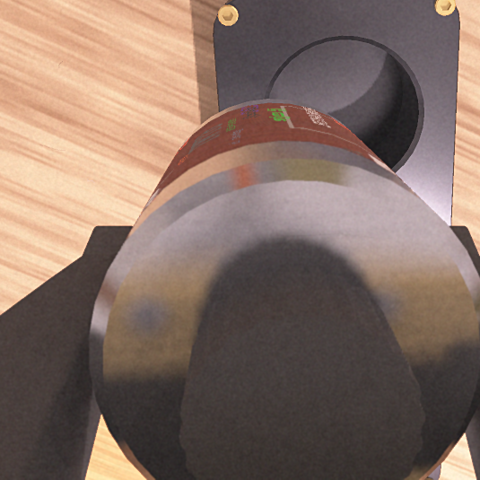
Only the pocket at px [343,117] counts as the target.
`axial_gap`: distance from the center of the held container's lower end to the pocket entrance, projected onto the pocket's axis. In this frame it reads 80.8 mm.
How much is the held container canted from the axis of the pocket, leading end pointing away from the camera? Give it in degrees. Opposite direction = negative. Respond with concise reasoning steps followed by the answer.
If it were straight, the held container would be seen about 23° from end-on
It's seen about 15° from end-on
Its tail end leans 23 - 15 = 8° closer to the camera, so its leading end points farther from the camera
Final answer: +8
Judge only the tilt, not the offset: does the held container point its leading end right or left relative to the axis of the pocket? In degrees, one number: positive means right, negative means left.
-4
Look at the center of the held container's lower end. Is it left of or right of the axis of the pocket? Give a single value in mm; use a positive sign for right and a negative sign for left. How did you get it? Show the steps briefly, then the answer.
Leading end at (271, 205), pocket at (343, 117)
Gap along the axis ≈ 80.8 mm
Pushed straight in, it lands at (272, 111)
Its miss has a component of 68.4 px left
Scale that way ≈ 2.98 px/mm
Offset = 68.4 / 2.98 = 23.0 mm
Final answer: -23.0
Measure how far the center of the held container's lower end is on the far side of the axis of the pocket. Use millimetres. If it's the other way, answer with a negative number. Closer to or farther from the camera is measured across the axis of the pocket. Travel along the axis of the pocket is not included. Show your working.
Leading end at (271, 205), pocket at (343, 117)
Gap along the axis ≈ 80.8 mm
Pushed straight in, it lands at (272, 111)
Its miss has a component of 19.7 px closer to the camera
Scale that way ≈ 2.88 px/mm
Offset = 19.7 / 2.88 = 6.8 mm
Final answer: -6.8
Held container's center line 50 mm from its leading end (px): (285, 299)
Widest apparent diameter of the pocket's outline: 154 px
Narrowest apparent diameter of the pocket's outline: 146 px
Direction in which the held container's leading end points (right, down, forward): [-0.05, -0.19, 0.98]
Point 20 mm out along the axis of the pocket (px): (349, 134)
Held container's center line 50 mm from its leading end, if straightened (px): (271, 341)
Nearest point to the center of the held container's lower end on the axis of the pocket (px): (381, 213)
